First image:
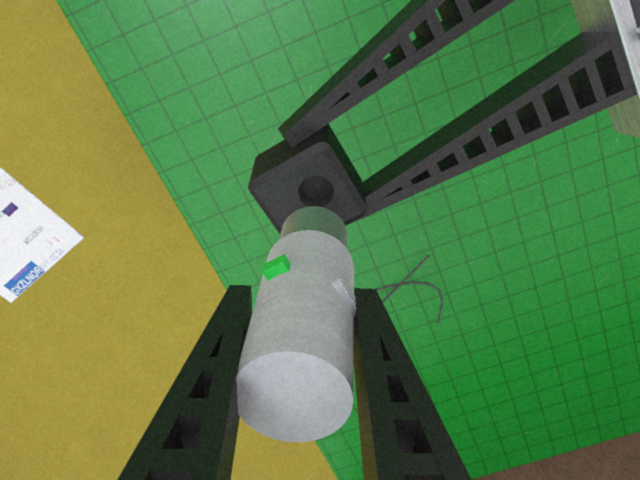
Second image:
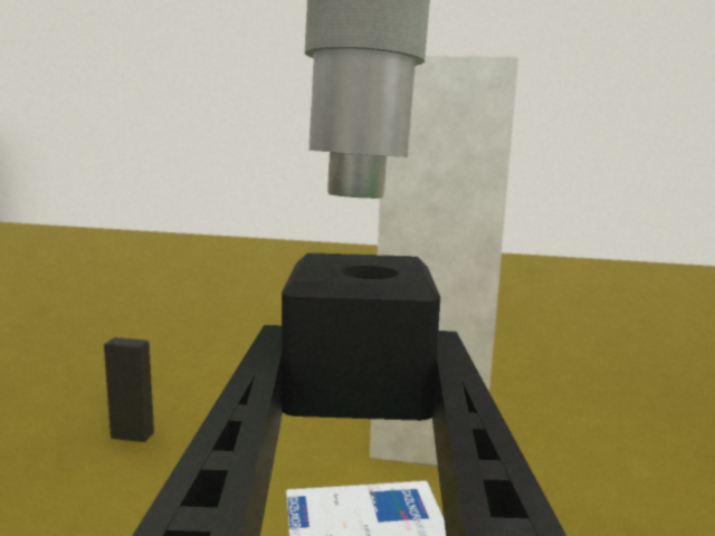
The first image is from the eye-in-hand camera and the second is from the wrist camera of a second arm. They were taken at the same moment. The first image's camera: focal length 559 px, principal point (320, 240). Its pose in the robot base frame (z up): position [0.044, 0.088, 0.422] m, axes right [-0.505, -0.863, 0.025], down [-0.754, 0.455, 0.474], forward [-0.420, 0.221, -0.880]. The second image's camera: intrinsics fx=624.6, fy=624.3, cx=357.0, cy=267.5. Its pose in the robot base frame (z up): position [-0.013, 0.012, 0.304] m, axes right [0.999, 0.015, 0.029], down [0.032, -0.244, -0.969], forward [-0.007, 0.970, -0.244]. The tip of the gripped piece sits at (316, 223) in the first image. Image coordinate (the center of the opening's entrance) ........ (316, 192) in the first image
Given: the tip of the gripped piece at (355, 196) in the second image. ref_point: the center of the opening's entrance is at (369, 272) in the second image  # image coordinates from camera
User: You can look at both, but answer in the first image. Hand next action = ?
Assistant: Swing the gripped piece's rear end 3.8° right, pivoting on its leading end. Shift the gripped piece 3.4 mm closer to the camera. Then push it straight in.
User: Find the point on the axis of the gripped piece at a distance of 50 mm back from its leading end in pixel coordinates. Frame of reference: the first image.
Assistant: (299, 344)
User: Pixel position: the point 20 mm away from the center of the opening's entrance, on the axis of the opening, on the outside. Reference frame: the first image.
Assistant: (316, 224)
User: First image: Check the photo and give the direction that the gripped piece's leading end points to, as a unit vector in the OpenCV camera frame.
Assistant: [0.06, -0.48, 0.88]
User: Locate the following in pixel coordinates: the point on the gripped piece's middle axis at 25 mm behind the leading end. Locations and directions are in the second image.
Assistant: (365, 44)
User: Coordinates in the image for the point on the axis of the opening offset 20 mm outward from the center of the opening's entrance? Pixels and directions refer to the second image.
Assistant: (373, 155)
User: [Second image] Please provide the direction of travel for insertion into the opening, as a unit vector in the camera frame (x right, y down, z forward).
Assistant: [-0.03, 0.97, 0.23]
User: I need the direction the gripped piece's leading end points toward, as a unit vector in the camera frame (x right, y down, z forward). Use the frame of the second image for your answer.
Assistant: [-0.07, 0.98, 0.17]
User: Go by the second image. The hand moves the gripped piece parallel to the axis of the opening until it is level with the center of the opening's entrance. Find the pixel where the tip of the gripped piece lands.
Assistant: (353, 269)
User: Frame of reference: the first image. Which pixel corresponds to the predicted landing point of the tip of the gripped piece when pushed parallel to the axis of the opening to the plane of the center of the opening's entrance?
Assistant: (315, 203)
